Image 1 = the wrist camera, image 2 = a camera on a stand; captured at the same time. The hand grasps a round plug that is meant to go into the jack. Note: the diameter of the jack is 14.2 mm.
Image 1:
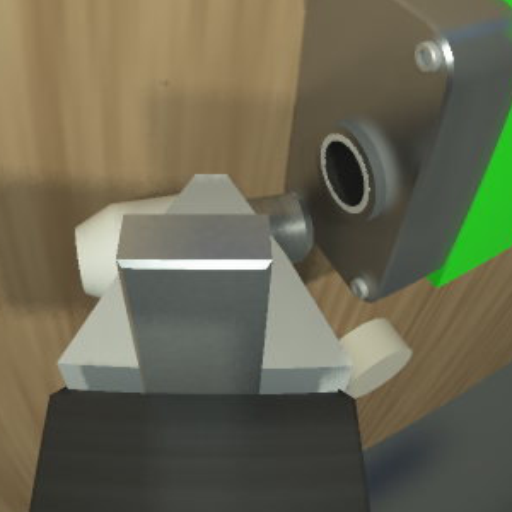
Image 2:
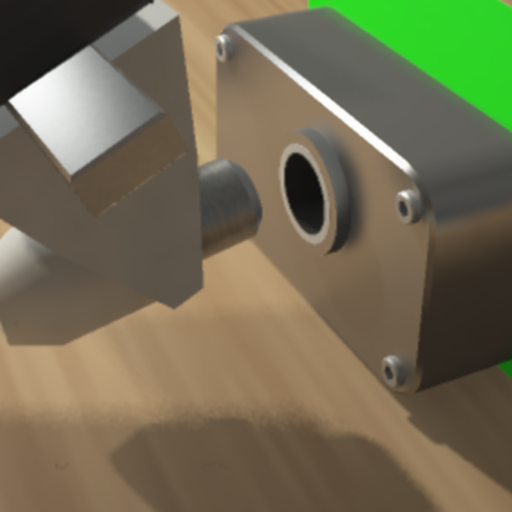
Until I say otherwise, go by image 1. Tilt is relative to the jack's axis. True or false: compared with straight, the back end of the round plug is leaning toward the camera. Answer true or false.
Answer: false
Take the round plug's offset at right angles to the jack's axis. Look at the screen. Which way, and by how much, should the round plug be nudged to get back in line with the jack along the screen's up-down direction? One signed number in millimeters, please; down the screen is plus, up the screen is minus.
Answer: -7 mm
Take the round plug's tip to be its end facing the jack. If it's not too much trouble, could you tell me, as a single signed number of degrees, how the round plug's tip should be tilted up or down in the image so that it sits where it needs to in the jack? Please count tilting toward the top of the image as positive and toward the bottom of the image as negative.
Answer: +10°
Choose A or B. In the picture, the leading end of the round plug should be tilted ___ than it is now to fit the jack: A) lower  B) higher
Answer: B
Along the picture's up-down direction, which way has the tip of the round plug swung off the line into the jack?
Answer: Downward
